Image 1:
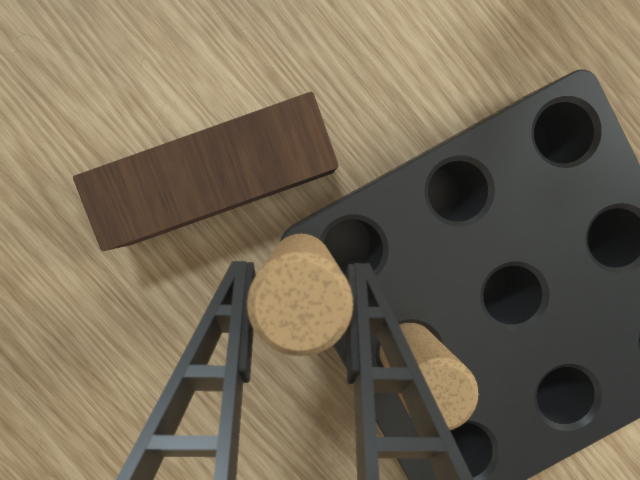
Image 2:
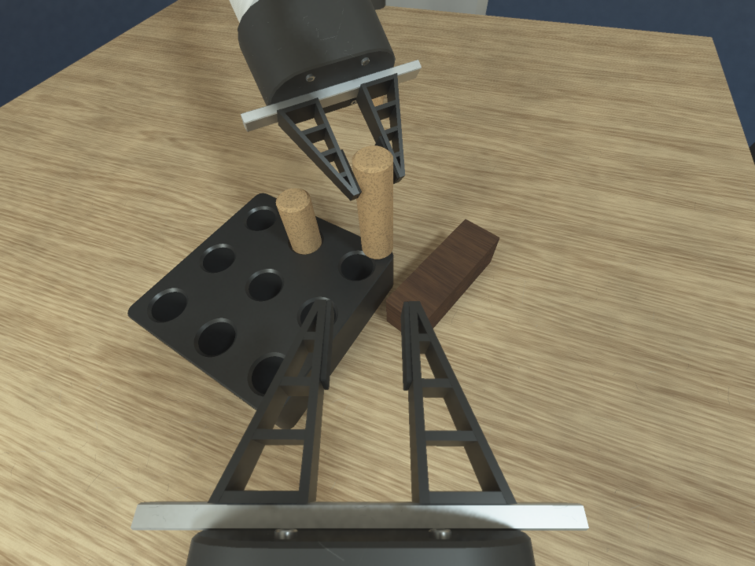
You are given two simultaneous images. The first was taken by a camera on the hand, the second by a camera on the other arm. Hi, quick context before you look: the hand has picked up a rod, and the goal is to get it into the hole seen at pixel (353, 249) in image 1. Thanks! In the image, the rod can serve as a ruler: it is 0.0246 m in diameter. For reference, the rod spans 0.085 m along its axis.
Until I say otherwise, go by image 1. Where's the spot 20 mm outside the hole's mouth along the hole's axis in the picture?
(359, 254)
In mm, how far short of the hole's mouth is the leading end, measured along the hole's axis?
1.5 mm
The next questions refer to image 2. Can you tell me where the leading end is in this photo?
(377, 248)
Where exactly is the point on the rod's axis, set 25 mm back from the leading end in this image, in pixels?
(376, 226)
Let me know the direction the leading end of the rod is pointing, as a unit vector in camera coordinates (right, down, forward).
[0.04, 0.55, 0.83]
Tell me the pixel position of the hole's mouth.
(356, 265)
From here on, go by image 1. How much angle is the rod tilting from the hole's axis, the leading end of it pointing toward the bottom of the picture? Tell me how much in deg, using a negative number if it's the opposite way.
0
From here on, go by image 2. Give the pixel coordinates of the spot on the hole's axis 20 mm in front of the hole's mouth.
(354, 248)
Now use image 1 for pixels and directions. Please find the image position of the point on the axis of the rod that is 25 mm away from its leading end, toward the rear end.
(300, 271)
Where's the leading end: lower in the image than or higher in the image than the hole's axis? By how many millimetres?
5.4 mm lower
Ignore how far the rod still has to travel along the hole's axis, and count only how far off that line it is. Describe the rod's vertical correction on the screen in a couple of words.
Move it up
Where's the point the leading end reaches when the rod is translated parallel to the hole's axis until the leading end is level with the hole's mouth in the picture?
(301, 263)
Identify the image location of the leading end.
(301, 263)
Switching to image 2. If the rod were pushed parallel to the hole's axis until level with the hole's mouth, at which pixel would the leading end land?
(377, 249)
